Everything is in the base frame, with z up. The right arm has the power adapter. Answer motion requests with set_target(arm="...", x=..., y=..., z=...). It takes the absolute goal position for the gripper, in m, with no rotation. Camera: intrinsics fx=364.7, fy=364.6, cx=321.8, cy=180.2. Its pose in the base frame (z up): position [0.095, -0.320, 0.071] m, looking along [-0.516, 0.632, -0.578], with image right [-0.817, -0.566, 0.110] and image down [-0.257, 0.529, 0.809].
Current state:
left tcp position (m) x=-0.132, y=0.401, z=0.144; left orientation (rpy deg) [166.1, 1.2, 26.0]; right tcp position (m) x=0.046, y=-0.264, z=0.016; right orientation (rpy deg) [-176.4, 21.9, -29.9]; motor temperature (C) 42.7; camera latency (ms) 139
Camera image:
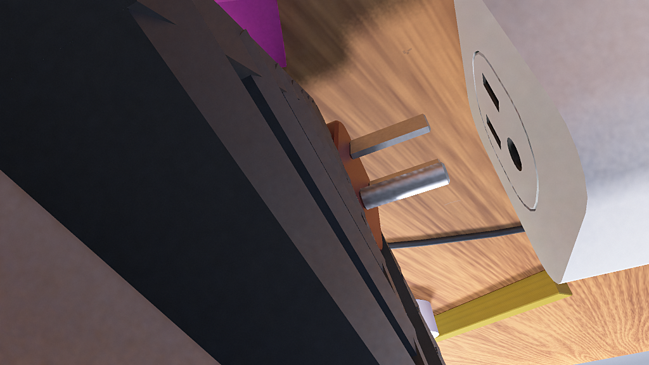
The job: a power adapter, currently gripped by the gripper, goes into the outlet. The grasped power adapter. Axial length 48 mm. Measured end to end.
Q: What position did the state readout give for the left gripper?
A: x=-0.132, y=0.401, z=0.144

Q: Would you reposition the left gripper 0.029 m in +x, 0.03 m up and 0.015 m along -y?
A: set_target(arm="left", x=-0.103, y=0.386, z=0.174)

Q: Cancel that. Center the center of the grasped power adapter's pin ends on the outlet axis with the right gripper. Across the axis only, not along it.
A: set_target(arm="right", x=0.048, y=-0.265, z=0.017)
